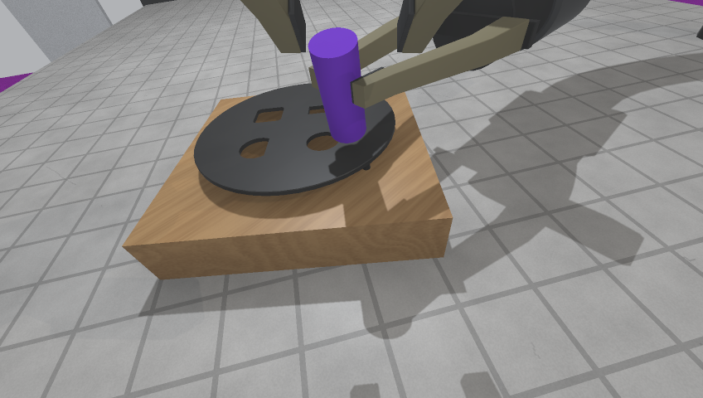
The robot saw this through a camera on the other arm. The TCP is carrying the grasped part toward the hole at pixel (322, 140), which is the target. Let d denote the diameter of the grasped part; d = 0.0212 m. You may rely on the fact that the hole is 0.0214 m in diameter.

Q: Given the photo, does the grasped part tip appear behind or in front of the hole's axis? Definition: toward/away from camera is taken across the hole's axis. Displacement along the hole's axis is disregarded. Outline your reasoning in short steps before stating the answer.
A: Tip at [348, 129], hole at [322, 140]
Gap along the axis ≈ 11.7 mm
Pushed straight in, it lands at [350, 146]
Its miss has a component of 9.4 px toward the viewer
Scale that way ≈ 0.89 px/mm
Offset = 9.4 / 0.89 = 10.6 mm
Final answer: in front
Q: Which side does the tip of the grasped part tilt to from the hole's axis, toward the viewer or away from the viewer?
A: away
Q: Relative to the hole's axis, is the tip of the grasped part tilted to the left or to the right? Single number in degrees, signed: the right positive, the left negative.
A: 3
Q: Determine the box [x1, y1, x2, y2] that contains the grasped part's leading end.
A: [330, 115, 366, 143]
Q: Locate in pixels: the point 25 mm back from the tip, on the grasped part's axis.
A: [342, 94]
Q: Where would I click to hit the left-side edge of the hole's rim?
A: [306, 143]
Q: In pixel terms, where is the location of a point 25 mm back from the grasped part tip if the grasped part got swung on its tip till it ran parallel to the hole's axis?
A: [343, 87]
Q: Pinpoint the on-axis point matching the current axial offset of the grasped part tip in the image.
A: [319, 124]
